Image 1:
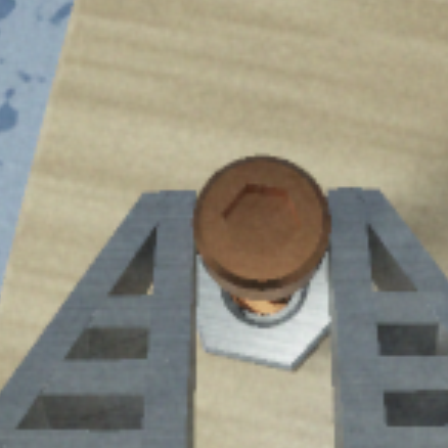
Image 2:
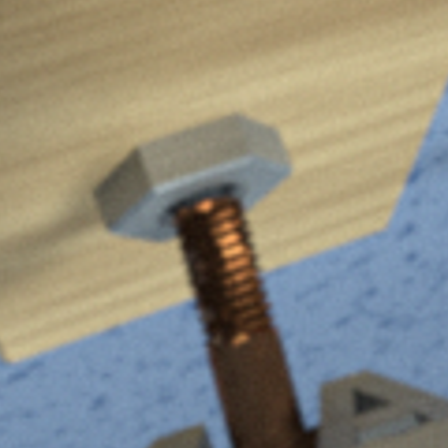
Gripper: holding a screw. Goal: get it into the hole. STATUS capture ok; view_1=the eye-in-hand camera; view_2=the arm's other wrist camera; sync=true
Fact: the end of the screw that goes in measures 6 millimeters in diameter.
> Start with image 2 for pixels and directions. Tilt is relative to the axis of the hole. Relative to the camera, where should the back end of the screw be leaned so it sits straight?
Toward the camera
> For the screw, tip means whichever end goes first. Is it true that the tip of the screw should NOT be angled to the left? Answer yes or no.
no
